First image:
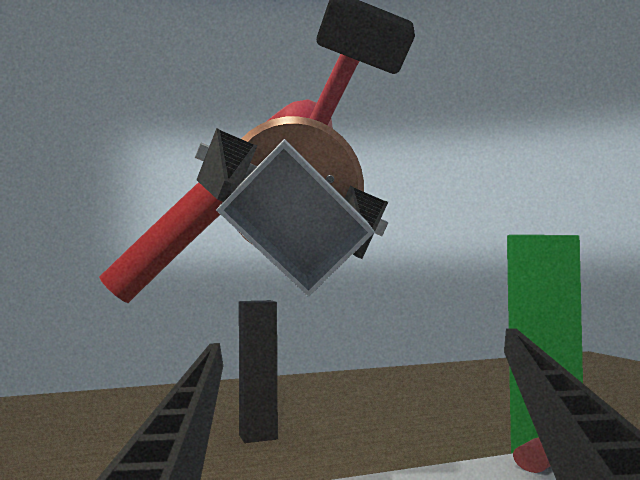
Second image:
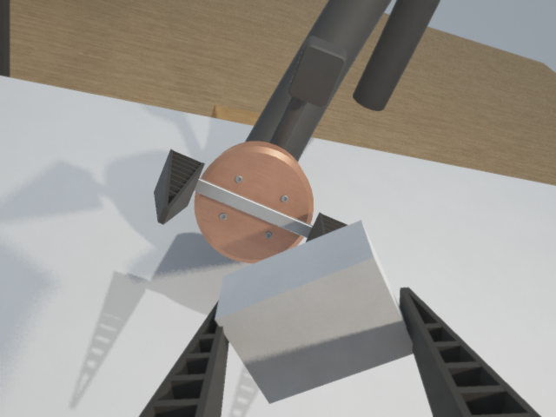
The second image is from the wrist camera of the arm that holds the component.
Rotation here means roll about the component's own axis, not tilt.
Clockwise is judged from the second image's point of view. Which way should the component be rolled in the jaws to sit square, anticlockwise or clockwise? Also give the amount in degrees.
22° clockwise
